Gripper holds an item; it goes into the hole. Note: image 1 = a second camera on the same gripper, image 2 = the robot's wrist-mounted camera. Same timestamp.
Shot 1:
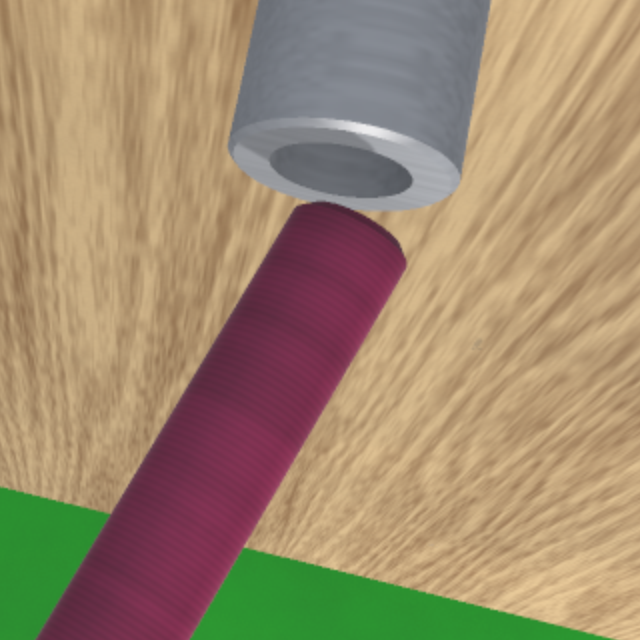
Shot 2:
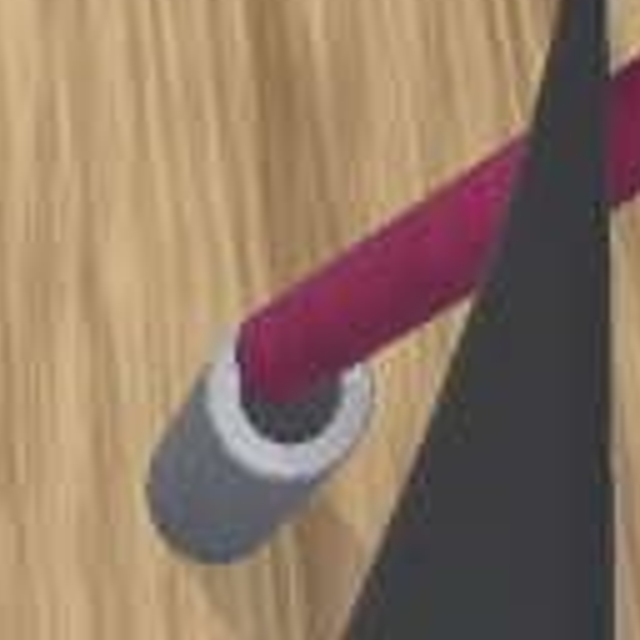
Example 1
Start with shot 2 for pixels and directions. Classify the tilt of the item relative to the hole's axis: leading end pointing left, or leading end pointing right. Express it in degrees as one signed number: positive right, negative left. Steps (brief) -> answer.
Leading end at (273, 357)
50 mm back along its center line: (631, 131)
If it were straight, that would be at (400, 173)
The difference has a component of 239.3 px right
At about 16.12 px/mm, that's 239.3 / 16.12 = 14.8 mm
Its rear end leans asin(14.8 / 50) = 17° that way, so its leading end points left
Answer: -17

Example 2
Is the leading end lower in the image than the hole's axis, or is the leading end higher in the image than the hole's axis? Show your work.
Leading end at (273, 357), hole at (291, 388)
Gap along the axis ≈ 2.6 mm
Pushed straight in, it lands at (268, 364)
Its miss has a component of 22.0 px toward the top of the picture
Scale that way ≈ 14.19 px/mm
Offset = 22.0 / 14.19 = 1.6 mm
Answer: higher

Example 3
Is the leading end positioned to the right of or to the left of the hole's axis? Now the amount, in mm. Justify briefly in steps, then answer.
Leading end at (273, 357), hole at (291, 388)
Gap along the axis ≈ 2.6 mm
Pushed straight in, it lands at (268, 364)
Its miss has a component of 24.3 px left
Scale that way ≈ 13.1 px/mm
Offset = 24.3 / 13.1 = 1.9 mm
Answer: left, 1.9 mm

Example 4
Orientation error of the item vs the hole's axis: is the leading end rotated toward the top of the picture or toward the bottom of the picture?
down
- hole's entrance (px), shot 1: (339, 170)
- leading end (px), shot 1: (355, 228)
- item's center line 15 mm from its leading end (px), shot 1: (225, 447)
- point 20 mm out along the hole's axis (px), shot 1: (274, 508)
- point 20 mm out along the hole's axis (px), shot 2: (335, 328)
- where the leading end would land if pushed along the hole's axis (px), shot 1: (363, 187)

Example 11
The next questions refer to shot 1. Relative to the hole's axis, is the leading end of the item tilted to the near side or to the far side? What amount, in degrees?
near side, 1 degree
